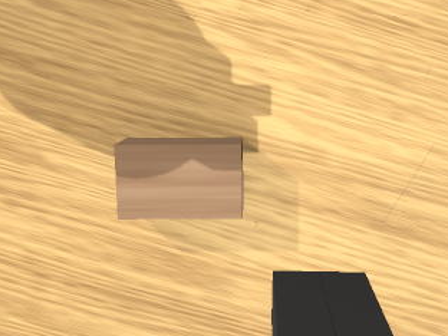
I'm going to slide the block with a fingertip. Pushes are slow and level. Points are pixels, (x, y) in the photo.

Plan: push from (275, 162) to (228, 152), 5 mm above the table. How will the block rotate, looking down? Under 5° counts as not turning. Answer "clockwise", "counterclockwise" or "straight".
counterclockwise
